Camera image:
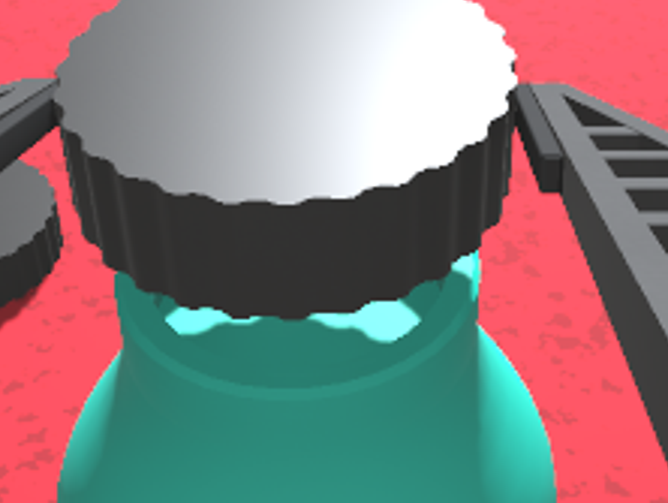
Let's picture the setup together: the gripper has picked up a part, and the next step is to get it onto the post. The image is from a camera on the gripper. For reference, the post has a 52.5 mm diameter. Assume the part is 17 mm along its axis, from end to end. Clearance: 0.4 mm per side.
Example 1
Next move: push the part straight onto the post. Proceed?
Yes. It's lined up and straight, so guide it straight on.
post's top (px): x=299, y=258
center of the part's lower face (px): x=294, y=169
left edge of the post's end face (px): x=121, y=268
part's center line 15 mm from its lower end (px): x=289, y=77
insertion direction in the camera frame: [-0.02, 0.83, 0.56]
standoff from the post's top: 16.0 mm
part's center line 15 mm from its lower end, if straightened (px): x=290, y=76
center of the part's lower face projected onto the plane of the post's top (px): x=298, y=258
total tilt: 0°
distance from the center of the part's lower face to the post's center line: 0.0 mm
